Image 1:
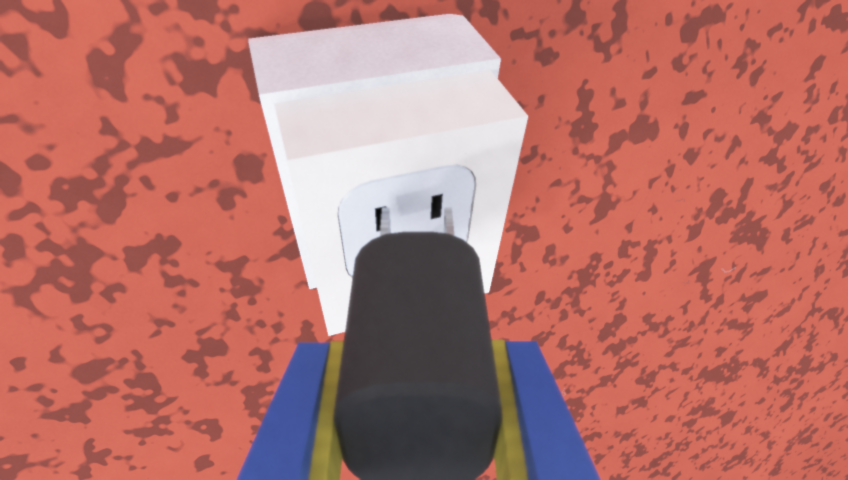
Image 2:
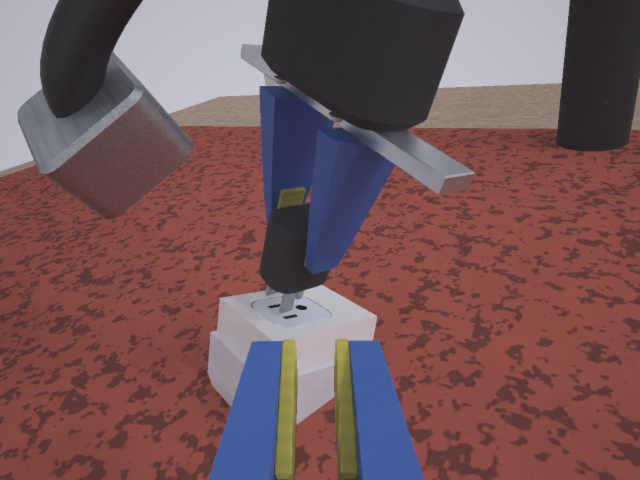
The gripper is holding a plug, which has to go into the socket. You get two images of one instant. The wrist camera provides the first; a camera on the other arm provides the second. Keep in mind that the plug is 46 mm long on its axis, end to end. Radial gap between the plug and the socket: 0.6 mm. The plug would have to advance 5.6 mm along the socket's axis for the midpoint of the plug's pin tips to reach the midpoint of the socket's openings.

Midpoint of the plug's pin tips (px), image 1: (417, 236)
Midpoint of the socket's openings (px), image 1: (409, 228)
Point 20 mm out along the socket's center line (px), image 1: (439, 298)
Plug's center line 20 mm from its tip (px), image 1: (417, 308)
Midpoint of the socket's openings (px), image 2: (291, 309)
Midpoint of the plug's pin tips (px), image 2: (287, 299)
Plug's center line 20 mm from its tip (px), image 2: (295, 266)
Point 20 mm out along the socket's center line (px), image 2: (296, 270)
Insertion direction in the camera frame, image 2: [-0.13, 0.96, 0.26]
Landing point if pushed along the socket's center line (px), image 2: (286, 310)
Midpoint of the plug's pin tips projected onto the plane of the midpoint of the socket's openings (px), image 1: (409, 219)

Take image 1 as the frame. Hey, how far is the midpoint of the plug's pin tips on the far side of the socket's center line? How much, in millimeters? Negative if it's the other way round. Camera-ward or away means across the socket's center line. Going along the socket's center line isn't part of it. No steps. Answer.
-3.0

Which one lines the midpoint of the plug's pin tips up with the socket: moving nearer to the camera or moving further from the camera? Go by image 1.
Further

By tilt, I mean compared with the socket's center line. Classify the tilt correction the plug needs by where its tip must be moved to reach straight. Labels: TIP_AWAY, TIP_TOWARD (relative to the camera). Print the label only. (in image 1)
TIP_TOWARD
